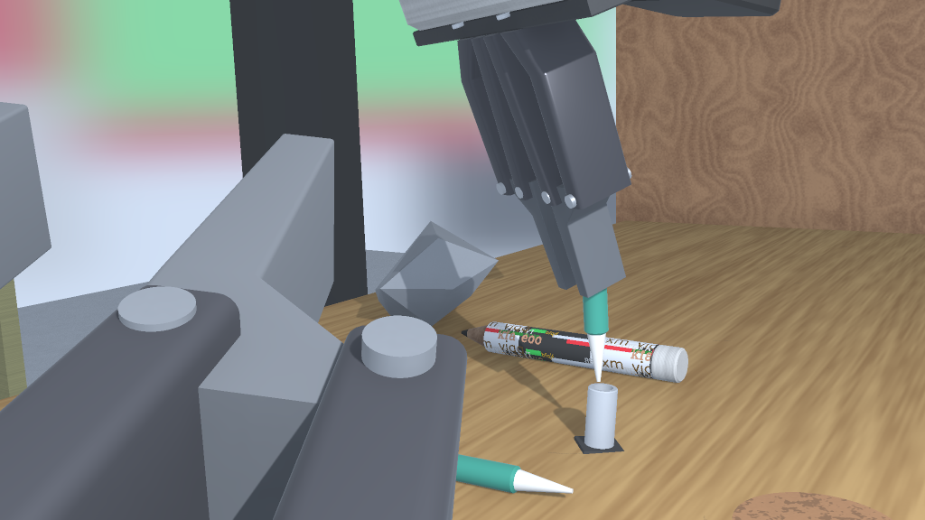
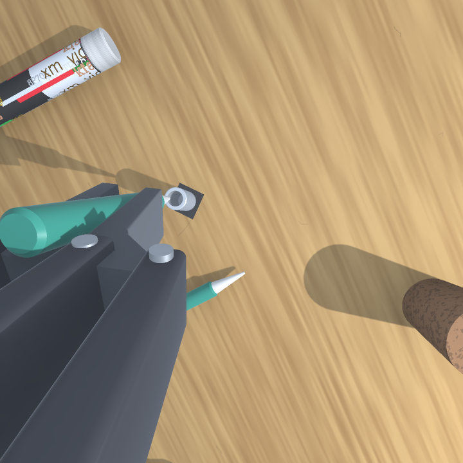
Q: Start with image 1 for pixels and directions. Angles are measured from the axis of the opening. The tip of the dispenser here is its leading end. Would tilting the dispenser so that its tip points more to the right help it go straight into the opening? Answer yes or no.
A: no
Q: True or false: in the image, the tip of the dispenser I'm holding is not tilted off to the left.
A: True
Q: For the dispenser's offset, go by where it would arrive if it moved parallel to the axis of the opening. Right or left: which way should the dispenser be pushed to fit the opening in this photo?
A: It should be pushed to the right.
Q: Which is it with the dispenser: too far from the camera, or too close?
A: Too far from the camera, 2 mm.
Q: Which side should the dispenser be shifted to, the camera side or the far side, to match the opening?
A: The camera side, 2 mm.
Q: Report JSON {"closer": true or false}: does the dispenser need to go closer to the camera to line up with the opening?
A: {"closer": true}
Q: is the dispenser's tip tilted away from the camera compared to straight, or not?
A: yes
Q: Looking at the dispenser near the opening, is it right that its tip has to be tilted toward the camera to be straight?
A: Yes
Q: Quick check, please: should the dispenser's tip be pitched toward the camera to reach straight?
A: Yes
